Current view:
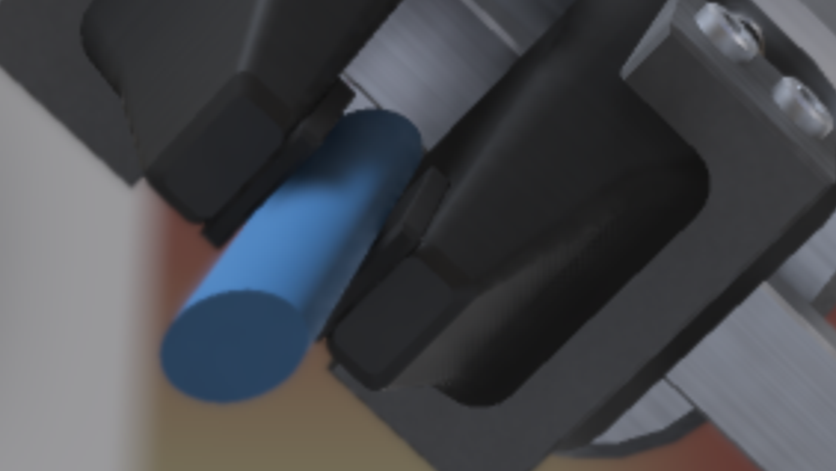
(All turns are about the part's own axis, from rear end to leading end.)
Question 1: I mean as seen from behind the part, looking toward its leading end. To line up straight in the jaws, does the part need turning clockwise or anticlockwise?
clockwise
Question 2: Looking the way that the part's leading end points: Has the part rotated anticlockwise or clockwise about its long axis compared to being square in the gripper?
anticlockwise
